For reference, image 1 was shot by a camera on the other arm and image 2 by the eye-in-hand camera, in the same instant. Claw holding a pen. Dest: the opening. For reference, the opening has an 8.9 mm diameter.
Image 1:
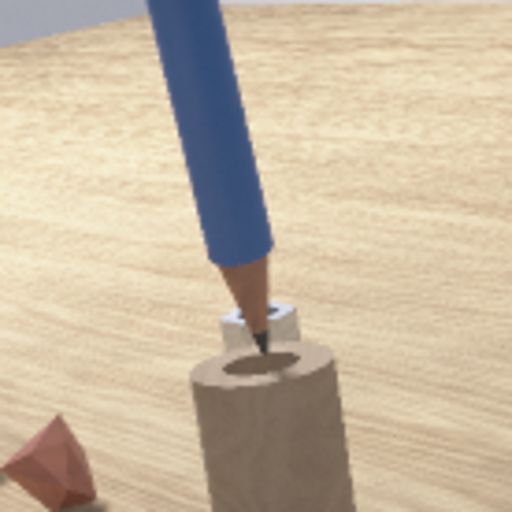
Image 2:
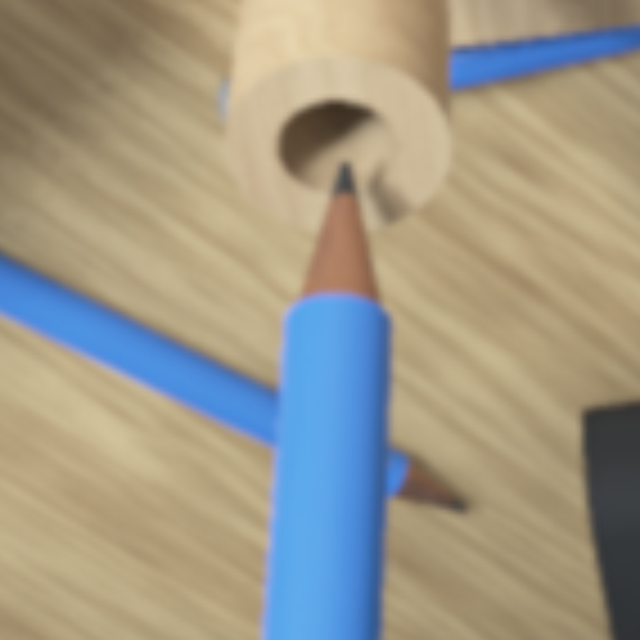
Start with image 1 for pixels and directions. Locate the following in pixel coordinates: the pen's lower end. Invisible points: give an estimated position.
(264, 353)
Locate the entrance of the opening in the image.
(261, 363)
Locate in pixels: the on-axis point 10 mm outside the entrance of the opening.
(248, 278)
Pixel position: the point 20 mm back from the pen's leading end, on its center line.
(228, 196)
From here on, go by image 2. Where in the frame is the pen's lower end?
(345, 163)
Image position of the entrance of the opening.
(337, 147)
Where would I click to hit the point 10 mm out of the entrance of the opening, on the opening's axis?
(331, 239)
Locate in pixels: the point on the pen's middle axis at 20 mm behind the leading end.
(334, 407)
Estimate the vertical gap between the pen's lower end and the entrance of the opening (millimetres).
1.3
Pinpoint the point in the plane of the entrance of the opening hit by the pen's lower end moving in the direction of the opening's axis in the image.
(346, 152)
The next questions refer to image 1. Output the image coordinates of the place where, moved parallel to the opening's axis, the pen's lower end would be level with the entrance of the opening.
(266, 364)
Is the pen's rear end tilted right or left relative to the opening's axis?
Left
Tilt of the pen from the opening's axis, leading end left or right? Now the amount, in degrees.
3.5° right
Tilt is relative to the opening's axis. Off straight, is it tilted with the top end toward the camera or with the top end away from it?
Top toward
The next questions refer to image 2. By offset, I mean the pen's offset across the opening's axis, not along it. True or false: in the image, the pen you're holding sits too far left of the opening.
False
